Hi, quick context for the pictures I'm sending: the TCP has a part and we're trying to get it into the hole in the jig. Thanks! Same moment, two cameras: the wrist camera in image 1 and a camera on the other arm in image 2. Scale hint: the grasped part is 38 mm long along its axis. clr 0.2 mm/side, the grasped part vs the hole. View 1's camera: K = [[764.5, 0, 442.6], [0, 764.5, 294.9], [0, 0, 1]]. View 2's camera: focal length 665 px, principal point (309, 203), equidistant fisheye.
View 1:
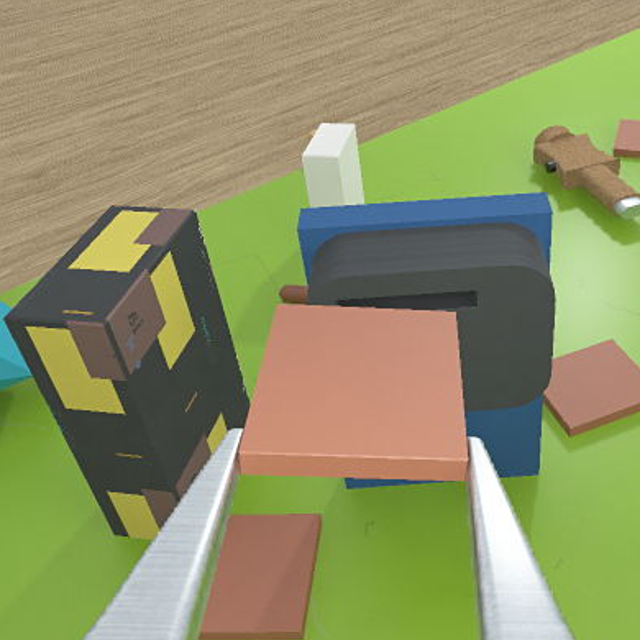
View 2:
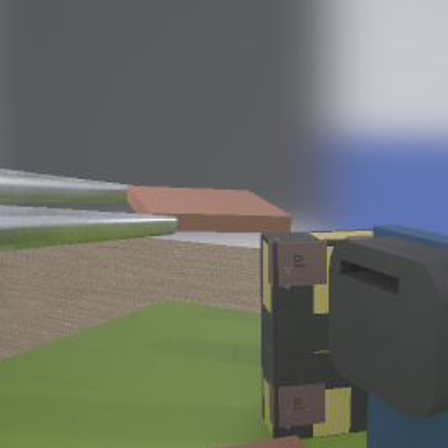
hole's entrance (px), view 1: (406, 304)
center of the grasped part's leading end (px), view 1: (367, 317)
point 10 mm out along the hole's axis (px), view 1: (407, 331)
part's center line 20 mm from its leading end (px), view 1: (361, 386)
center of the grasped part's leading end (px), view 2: (268, 210)
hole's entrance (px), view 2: (367, 276)
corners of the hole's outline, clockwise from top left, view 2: (339, 259), (398, 279), (398, 295), (339, 273)
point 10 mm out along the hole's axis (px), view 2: (339, 279)
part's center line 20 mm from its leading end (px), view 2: (202, 208)
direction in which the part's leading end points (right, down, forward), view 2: [0.89, 0.03, 0.45]
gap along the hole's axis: 30 mm
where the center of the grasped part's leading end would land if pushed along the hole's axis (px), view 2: (357, 205)
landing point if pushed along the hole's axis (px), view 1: (370, 229)
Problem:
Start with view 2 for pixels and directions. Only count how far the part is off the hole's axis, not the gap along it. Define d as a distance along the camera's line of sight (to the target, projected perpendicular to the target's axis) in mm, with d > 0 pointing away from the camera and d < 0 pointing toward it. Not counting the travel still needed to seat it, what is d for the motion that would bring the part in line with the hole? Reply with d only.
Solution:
-2
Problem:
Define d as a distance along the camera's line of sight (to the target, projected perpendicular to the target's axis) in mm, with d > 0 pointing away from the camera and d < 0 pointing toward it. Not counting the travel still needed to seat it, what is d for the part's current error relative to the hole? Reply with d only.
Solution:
2
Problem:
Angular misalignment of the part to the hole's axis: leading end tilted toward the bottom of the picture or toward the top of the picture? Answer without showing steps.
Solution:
down
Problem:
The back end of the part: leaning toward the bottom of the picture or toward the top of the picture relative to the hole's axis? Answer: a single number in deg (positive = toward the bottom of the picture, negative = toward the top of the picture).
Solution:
-4
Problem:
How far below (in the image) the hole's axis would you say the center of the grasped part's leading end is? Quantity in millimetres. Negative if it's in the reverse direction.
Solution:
-22
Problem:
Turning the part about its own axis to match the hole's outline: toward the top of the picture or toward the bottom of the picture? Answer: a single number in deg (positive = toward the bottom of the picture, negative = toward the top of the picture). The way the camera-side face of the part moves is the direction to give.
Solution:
-7
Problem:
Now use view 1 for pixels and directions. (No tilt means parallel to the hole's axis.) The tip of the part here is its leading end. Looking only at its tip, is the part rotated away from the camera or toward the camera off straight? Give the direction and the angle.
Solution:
Away from the camera, 4°
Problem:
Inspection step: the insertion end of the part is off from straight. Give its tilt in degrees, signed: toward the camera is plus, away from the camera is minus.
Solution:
-4°
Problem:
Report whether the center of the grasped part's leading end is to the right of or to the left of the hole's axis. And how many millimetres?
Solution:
8 mm left
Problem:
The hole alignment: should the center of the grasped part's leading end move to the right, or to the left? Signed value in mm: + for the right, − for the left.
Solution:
8
